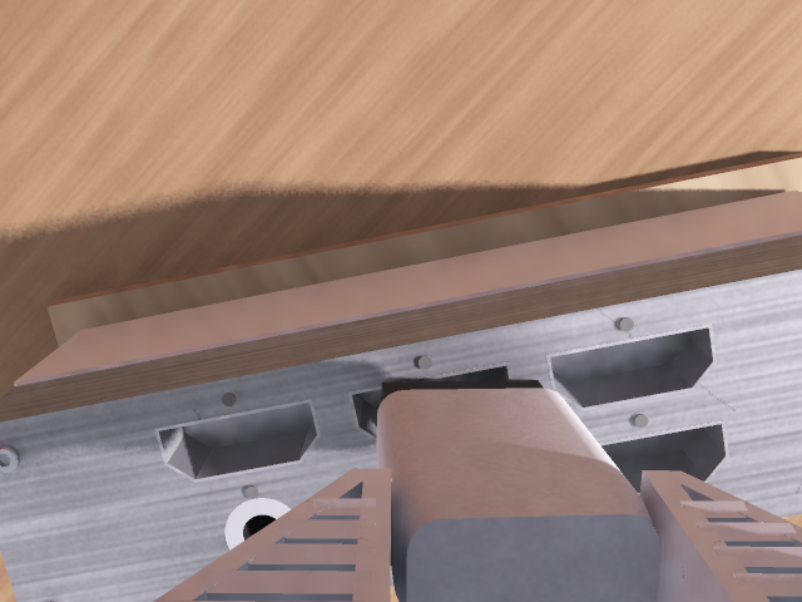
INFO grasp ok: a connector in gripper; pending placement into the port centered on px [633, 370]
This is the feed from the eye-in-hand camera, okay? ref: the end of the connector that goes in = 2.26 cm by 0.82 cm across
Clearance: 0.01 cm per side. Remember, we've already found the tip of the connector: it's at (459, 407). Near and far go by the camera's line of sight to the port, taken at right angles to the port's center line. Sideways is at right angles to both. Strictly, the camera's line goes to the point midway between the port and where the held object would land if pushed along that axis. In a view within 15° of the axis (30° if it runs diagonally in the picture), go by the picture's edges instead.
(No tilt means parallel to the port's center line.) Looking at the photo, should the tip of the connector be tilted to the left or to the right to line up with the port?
To the right.
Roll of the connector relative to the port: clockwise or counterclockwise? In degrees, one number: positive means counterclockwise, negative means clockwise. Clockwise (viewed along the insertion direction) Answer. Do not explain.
-12
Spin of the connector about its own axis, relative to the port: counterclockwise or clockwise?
Clockwise
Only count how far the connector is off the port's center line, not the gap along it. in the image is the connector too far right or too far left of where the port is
too far left
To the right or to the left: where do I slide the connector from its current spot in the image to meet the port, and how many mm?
To the right, 25.1 mm
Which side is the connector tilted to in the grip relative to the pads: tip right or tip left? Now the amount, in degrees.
Left, 4°
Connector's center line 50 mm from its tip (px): (531, 576)
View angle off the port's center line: 22°
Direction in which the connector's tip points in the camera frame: [-0.08, -0.21, 0.98]
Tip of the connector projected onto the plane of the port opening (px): (459, 405)
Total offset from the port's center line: 25.6 mm
